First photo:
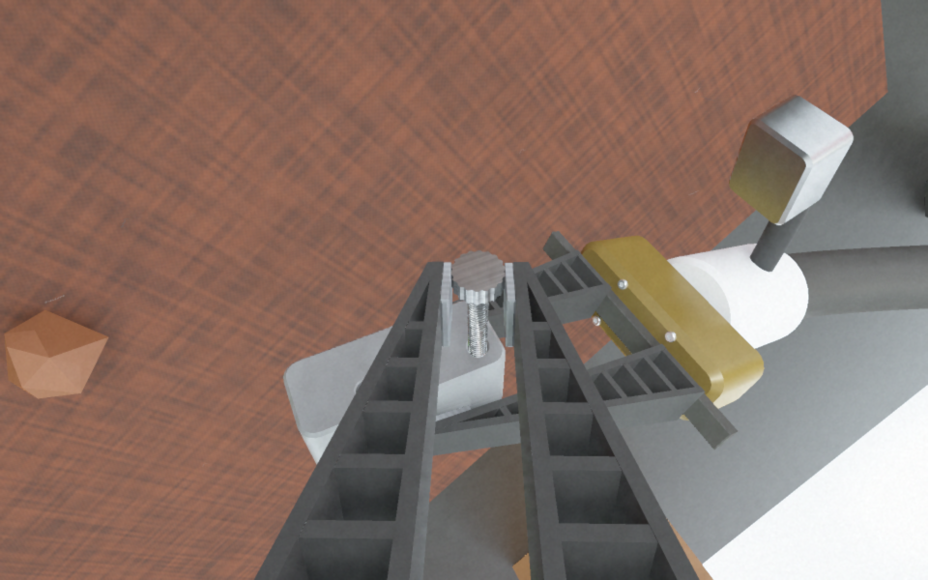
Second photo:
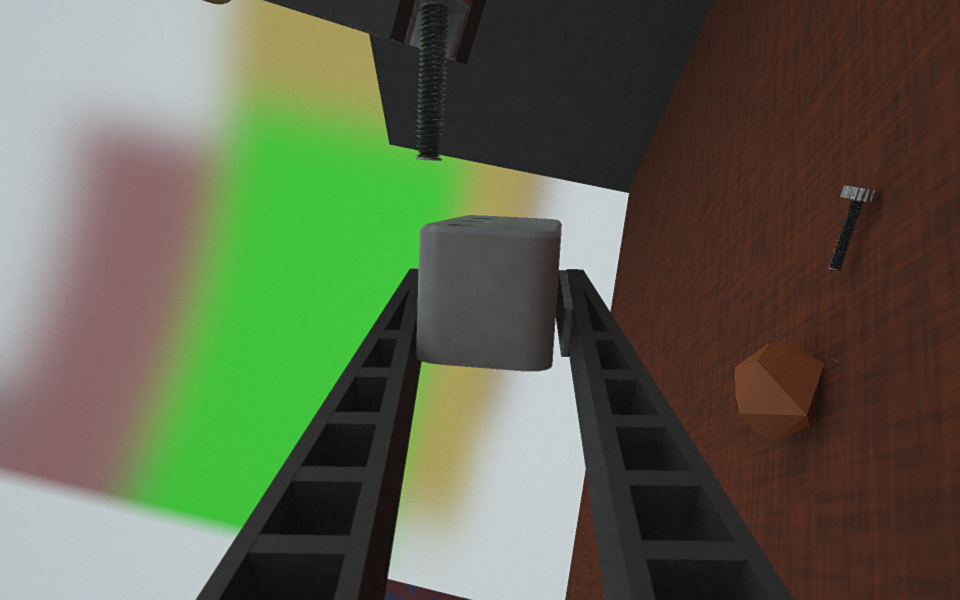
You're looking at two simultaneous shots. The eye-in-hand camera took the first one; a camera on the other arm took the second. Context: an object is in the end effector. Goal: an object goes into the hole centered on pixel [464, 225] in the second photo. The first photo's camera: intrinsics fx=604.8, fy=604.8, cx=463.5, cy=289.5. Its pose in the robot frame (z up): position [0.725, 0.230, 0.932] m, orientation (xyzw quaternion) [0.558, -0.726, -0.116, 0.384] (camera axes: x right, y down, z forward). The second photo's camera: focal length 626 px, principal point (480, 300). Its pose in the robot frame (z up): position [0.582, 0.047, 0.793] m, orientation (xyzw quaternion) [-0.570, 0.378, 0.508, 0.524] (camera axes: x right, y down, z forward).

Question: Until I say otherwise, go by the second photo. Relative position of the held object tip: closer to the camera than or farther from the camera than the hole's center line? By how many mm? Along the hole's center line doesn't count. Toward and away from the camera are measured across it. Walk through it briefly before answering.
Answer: The second photo: tip at (428, 160), hole at (464, 225)
The first photo: tip at (477, 349), hole at (477, 346)
Let g be the gap along the axis, d the offset away from the second photo's camera, and s the offset to the right in the second photo
s ≈ -8.3 mm
In the second photo it looks 13.8 mm out along the axis: 1.0 g + 0.05 d = 13.8
In the first photo it looks -0.1 mm across the axis (right is positive): -0.81 d - 0.58 s = -0.1
Solving: g = 13.5 mm, d = 6.1 mm
So: 6.1 mm farther
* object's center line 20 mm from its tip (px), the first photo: (477, 310)
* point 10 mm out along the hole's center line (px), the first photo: (477, 328)
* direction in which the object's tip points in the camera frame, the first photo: [0.01, 0.63, 0.77]
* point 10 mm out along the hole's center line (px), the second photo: (466, 177)
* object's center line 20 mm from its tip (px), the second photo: (432, 64)
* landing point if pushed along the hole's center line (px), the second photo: (426, 222)
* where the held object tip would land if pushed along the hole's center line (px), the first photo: (477, 372)
